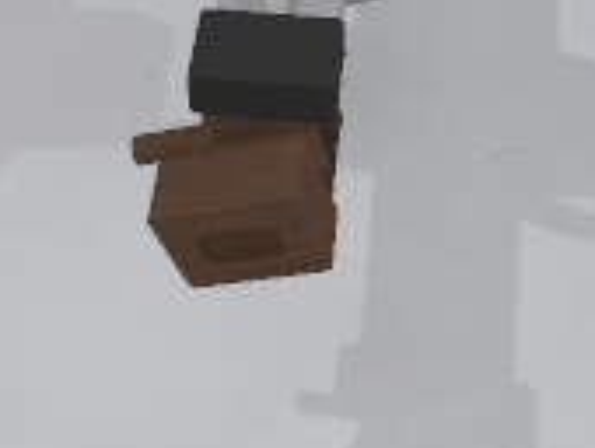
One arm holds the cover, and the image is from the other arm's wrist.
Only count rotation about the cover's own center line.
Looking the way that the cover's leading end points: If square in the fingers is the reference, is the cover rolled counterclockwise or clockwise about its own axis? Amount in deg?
19 degrees clockwise
